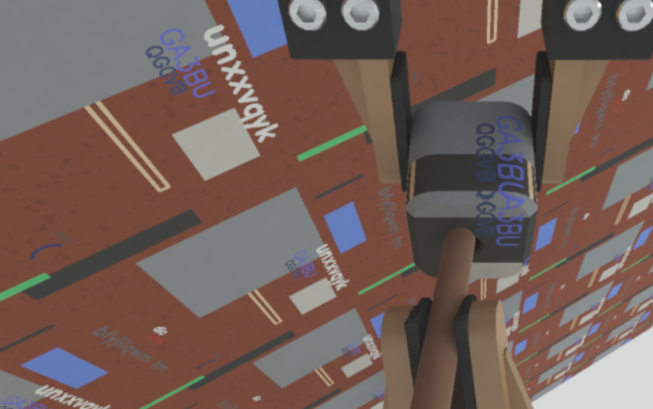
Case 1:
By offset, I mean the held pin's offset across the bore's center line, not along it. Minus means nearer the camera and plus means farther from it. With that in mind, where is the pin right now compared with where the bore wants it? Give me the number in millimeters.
-4 mm

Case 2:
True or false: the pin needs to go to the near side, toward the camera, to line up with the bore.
False

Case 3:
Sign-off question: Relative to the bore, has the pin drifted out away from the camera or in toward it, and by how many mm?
In toward the camera, 4 mm

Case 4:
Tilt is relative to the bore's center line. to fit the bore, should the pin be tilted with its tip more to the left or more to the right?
left

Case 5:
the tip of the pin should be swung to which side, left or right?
left

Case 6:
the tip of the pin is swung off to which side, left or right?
right

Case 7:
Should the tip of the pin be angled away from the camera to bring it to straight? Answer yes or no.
no
